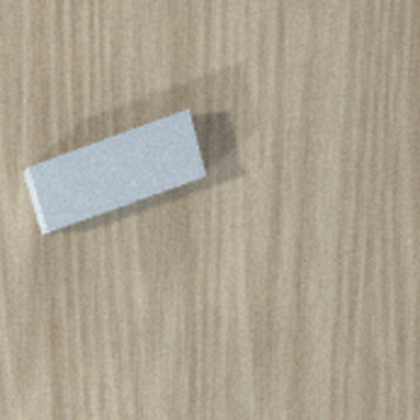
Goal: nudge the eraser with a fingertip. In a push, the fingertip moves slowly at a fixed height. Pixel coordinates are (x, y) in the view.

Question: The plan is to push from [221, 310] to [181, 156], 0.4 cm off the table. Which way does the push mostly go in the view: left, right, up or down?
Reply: up

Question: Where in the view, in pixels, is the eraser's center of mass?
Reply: [112, 174]

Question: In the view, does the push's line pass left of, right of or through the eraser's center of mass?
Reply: Right of it

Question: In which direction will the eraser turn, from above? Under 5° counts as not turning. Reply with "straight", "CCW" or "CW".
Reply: CCW
